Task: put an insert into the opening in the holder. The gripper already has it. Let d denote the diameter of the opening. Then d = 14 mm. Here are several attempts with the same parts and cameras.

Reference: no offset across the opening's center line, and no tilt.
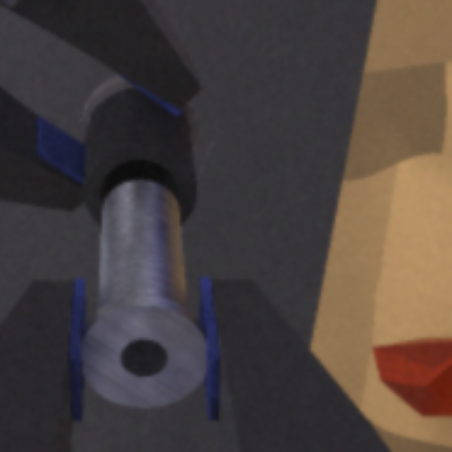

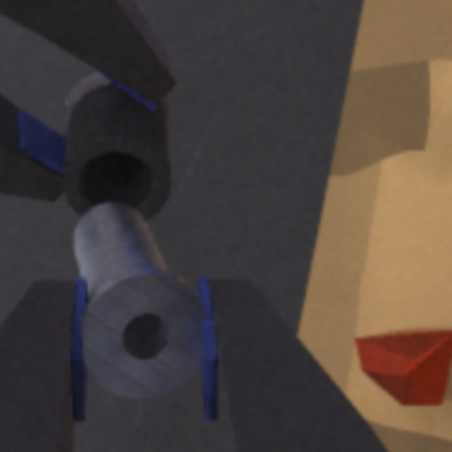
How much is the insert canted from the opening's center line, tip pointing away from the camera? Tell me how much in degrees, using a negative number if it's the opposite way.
15
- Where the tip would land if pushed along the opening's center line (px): (112, 195)

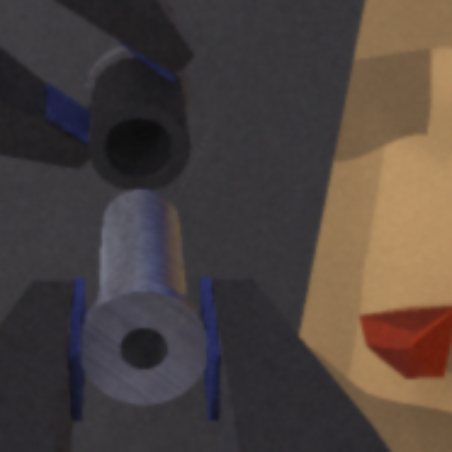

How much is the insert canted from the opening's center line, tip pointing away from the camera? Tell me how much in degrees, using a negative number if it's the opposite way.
7
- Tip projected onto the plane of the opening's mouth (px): (139, 149)

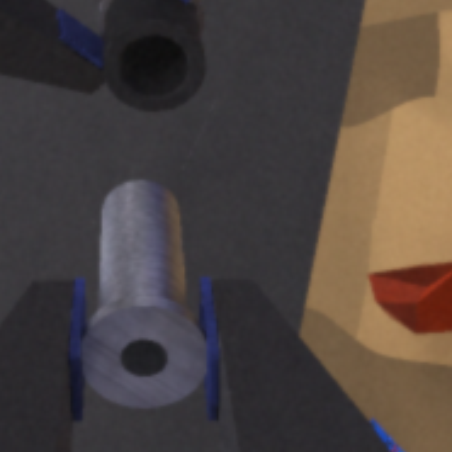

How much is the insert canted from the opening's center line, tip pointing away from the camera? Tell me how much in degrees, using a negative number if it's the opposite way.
0
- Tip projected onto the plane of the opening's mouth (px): (138, 128)

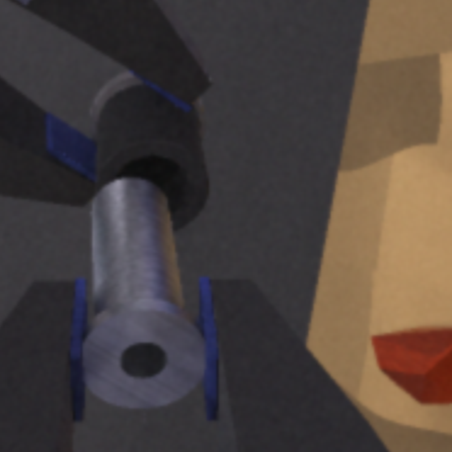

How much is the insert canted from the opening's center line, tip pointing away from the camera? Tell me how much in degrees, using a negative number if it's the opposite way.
-1
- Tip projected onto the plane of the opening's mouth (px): (129, 188)

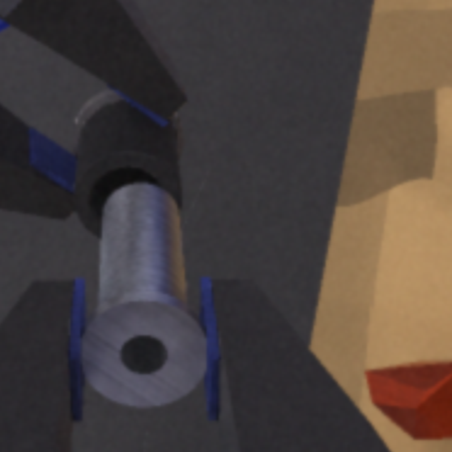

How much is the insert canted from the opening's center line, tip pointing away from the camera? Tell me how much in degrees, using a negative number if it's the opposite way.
0
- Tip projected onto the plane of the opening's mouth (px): (140, 182)

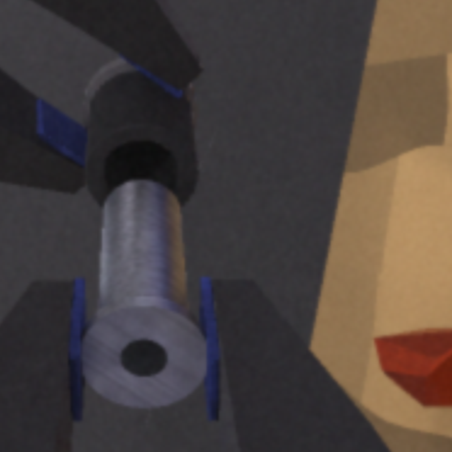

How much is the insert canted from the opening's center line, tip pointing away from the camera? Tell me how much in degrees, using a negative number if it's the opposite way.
0
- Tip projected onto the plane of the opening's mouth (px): (141, 190)

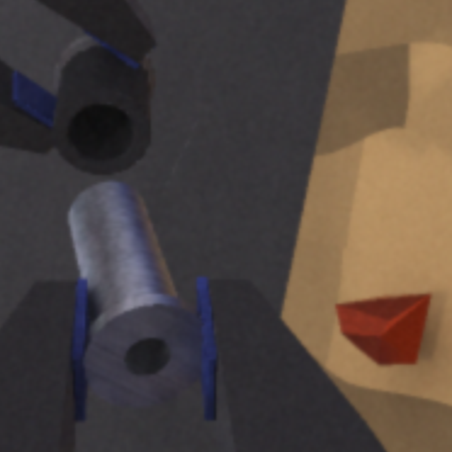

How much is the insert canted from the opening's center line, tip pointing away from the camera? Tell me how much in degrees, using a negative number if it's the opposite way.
1
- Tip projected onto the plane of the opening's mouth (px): (110, 123)
